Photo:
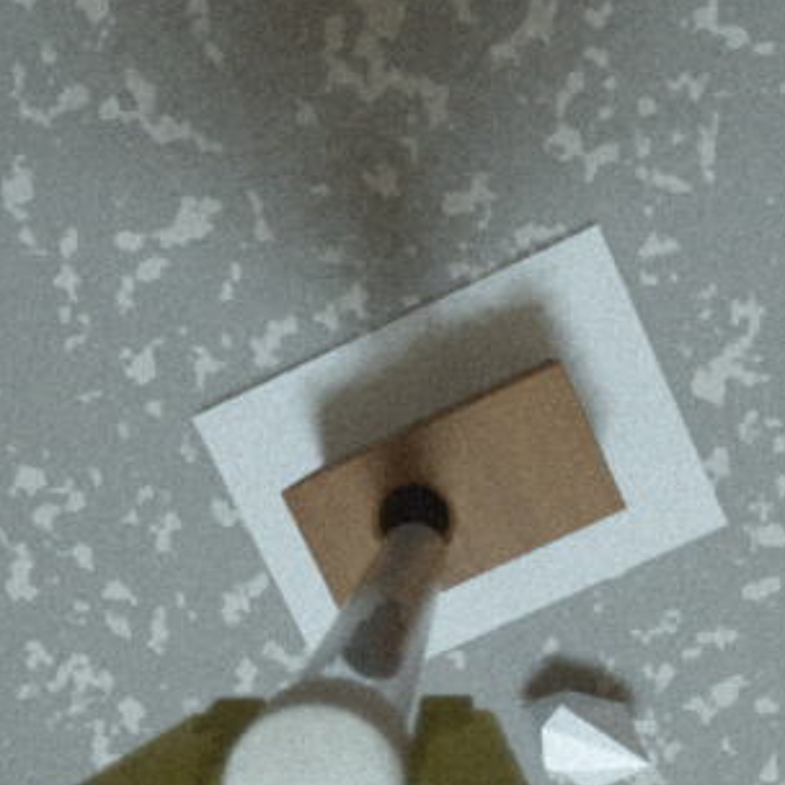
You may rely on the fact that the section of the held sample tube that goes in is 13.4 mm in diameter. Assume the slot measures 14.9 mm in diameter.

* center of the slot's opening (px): (413, 520)
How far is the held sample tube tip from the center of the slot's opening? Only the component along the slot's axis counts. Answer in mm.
Can't tell exactly when looking along the axis: about 0 to 11 mm. A side view would help.
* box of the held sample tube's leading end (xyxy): [383, 526, 444, 585]
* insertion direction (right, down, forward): [0.01, -0.16, 0.99]
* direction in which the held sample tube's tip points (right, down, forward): [0.01, -0.15, 0.99]
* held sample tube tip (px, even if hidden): (413, 556)
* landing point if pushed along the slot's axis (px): (416, 548)
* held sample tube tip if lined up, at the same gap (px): (410, 526)
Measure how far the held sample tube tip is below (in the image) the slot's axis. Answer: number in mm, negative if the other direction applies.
5.9
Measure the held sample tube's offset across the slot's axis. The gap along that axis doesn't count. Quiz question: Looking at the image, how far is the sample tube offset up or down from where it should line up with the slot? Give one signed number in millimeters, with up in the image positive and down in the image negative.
-5.9 mm
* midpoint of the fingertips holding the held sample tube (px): (344, 726)
